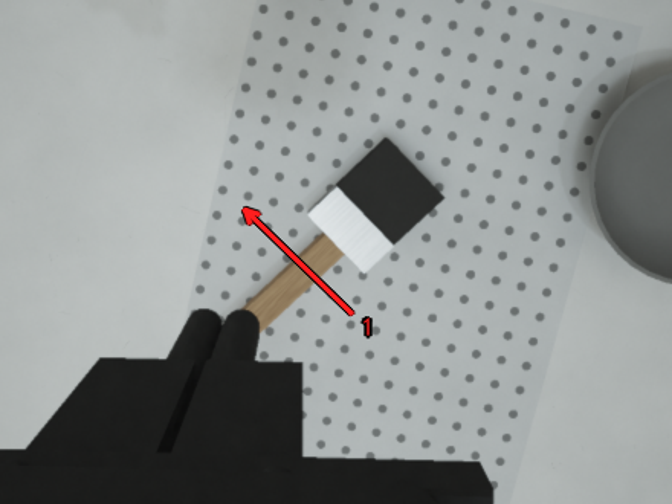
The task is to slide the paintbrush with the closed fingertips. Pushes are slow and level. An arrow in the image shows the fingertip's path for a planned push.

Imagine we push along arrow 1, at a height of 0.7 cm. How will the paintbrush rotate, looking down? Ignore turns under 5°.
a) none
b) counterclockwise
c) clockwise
c
